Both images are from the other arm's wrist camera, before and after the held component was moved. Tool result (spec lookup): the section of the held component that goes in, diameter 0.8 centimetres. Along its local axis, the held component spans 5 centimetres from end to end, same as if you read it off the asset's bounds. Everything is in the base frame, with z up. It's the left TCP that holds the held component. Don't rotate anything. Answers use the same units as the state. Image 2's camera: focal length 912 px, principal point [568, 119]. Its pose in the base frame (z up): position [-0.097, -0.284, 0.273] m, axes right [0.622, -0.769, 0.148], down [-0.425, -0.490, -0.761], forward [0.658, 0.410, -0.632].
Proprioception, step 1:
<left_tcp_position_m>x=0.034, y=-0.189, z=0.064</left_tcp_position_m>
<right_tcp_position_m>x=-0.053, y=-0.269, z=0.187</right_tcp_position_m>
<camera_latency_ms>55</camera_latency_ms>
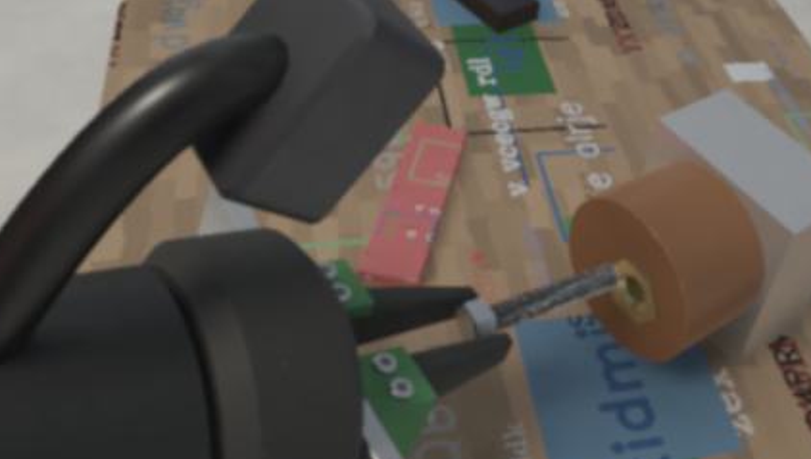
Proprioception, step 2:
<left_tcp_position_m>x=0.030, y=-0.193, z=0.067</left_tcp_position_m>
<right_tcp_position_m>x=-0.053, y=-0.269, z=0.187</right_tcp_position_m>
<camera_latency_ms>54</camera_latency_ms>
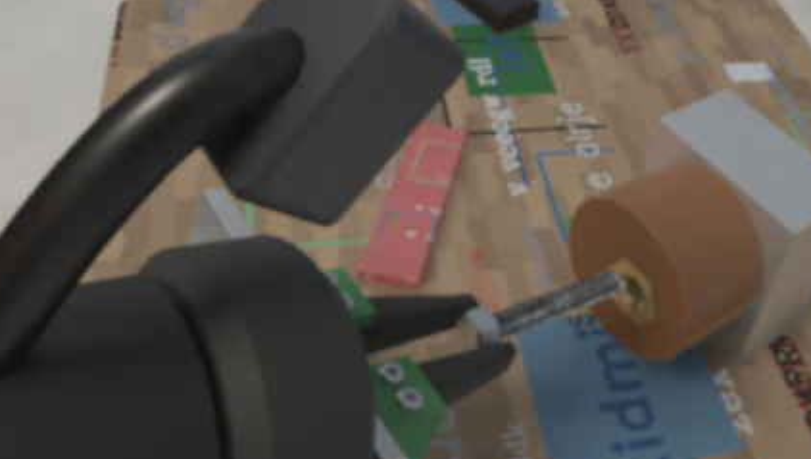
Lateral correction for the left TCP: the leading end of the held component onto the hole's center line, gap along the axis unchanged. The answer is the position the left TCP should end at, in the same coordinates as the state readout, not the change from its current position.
x=0.030, y=-0.193, z=0.055

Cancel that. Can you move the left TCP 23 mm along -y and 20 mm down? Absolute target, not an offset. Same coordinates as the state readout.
x=0.030, y=-0.216, z=0.047
